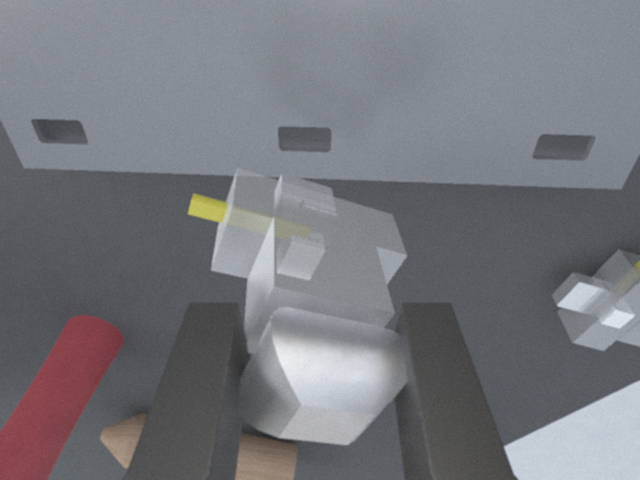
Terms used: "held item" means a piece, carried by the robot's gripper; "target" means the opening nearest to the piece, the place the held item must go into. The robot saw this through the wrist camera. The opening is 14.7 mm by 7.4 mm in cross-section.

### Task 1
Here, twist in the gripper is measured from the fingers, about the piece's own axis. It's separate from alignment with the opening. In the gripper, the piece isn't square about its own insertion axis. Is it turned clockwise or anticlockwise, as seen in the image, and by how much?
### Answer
clockwise, 22°

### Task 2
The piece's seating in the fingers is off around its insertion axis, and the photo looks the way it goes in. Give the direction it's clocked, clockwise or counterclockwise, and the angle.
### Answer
clockwise, 22°

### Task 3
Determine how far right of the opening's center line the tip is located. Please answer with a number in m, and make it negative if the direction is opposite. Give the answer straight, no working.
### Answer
0.002

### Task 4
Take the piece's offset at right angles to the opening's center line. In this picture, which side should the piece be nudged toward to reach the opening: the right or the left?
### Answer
It should be nudged toward the left.

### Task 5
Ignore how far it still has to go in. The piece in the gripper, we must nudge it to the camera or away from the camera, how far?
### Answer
To the camera, 2 mm.

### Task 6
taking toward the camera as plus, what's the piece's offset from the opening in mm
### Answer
-2 mm

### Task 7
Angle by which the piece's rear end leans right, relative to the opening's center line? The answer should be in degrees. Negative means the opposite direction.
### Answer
8

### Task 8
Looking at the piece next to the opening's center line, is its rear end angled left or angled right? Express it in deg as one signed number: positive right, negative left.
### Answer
8

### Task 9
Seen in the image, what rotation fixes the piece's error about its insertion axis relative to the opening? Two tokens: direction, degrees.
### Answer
anticlockwise 22

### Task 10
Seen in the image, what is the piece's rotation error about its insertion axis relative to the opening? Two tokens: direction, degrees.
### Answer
clockwise 22

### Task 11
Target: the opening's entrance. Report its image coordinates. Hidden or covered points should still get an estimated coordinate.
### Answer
[304, 139]

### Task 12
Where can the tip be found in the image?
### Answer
[303, 189]

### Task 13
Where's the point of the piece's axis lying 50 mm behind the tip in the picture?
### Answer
[320, 372]

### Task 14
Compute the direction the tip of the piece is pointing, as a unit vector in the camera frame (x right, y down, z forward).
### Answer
[-0.08, -0.64, 0.76]

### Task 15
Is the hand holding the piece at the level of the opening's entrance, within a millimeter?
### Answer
No

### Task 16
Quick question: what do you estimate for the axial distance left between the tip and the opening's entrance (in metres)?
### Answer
0.022 m

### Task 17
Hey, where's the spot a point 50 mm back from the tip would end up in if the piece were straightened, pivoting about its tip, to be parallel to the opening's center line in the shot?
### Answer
[271, 368]

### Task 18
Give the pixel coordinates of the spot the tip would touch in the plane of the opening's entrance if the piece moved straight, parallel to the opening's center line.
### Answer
[310, 147]
